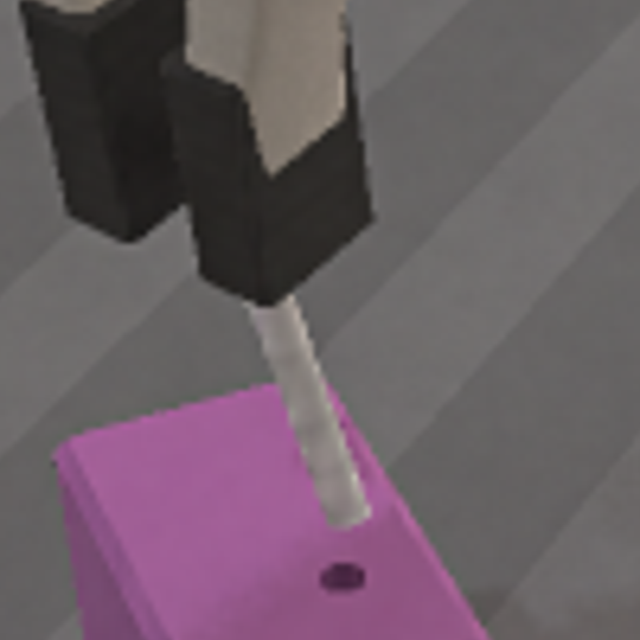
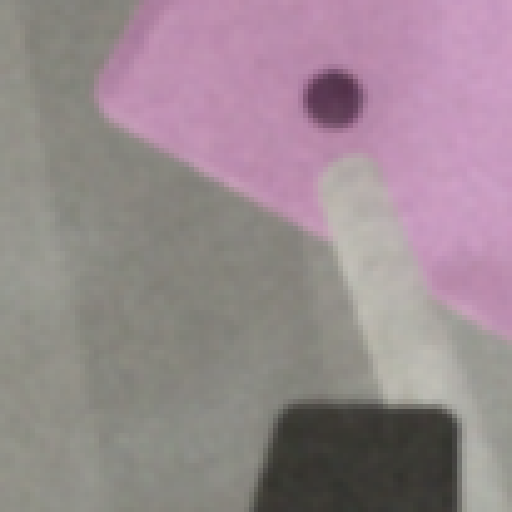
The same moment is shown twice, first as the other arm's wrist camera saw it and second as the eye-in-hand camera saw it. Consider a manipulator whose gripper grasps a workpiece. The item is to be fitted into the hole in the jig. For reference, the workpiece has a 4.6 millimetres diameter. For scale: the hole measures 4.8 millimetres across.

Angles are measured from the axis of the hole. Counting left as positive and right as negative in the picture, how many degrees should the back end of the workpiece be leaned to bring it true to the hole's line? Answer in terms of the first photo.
-14°

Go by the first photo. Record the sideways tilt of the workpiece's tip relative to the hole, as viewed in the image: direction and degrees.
Right, 14°

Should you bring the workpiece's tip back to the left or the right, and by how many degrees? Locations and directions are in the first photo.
The left, 14°

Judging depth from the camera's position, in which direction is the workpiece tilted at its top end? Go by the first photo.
Away from the camera's position

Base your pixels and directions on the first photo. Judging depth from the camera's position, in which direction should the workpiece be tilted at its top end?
Toward the camera's position

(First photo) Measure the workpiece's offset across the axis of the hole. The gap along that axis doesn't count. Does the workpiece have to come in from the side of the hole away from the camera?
Yes

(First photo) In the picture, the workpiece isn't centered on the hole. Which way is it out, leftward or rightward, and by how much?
Rightward, 1.1 mm

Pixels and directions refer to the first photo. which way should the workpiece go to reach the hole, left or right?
left
